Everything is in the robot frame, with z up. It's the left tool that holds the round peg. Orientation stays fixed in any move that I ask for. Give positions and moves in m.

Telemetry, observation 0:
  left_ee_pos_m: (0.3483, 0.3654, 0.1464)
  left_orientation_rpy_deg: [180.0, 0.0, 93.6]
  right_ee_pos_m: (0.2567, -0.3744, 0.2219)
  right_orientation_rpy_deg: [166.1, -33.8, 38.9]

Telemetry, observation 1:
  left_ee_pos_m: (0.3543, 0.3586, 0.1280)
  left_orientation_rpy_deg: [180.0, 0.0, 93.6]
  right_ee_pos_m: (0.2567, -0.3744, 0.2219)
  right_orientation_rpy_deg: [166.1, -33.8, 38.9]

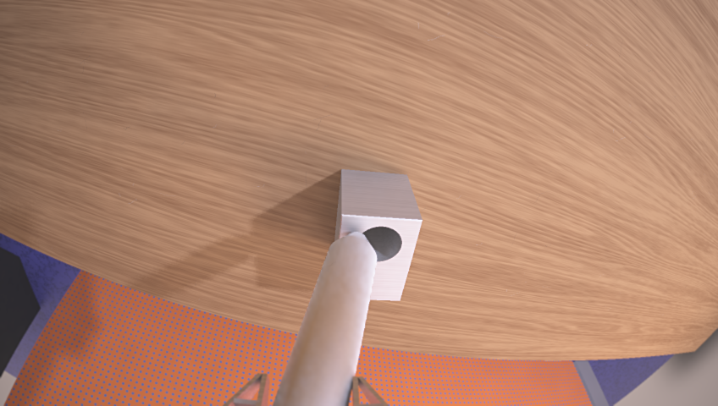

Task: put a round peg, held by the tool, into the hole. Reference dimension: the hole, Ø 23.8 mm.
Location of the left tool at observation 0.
(0.3483, 0.3654, 0.1464)
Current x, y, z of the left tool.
(0.3543, 0.3586, 0.1280)
